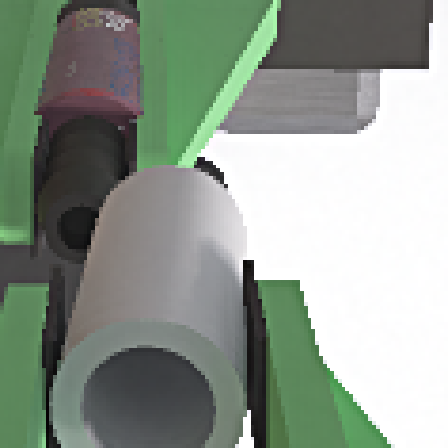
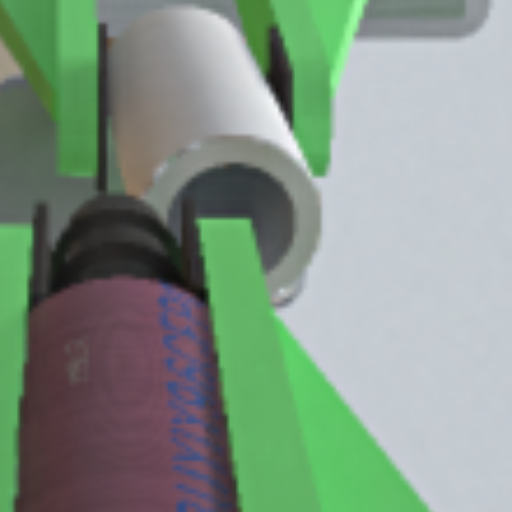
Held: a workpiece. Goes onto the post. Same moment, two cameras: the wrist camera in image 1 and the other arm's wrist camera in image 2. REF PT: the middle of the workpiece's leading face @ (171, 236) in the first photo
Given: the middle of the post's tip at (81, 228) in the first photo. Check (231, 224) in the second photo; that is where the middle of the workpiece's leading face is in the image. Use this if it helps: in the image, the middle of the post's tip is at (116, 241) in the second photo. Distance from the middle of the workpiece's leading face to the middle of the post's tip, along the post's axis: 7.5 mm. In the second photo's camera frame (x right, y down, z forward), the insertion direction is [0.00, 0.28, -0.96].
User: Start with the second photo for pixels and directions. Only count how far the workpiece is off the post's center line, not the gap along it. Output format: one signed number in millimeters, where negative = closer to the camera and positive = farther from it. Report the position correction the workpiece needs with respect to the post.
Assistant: -2.8
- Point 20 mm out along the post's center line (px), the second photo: (112, 150)
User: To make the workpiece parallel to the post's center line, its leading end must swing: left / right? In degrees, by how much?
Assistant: Left, 4°
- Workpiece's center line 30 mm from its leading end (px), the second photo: (187, 105)
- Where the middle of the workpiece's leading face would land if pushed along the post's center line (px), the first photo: (169, 211)
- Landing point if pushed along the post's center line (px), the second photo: (238, 262)
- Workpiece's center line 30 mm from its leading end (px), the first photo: (153, 366)
